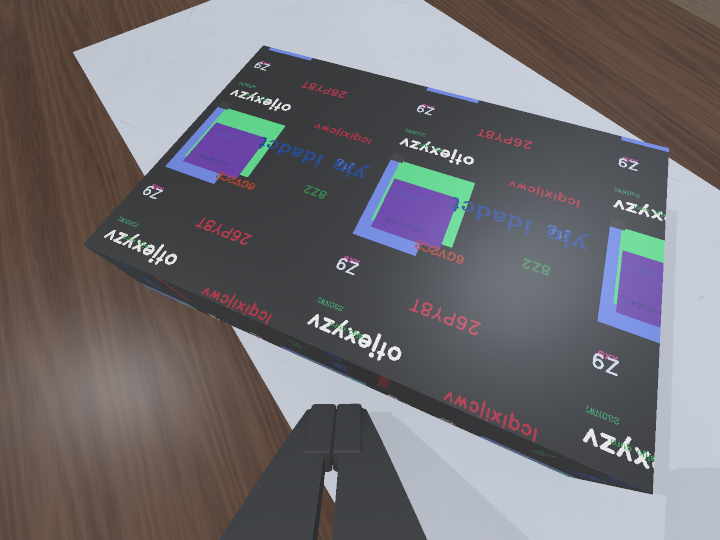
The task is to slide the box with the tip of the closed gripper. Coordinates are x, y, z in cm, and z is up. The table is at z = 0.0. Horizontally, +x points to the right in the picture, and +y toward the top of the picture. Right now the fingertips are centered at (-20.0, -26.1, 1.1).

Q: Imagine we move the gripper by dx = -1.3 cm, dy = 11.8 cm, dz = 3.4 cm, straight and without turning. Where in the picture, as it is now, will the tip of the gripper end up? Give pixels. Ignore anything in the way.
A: (304, 80)

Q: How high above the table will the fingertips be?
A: 4.5 cm

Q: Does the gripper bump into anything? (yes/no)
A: yes
